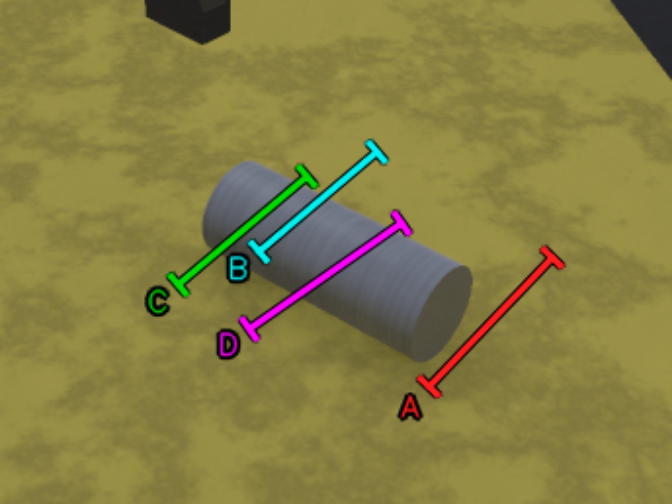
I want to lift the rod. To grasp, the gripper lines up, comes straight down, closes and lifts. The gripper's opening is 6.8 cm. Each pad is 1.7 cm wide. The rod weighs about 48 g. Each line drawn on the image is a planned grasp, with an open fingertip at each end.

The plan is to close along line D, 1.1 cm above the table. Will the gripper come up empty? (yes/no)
no
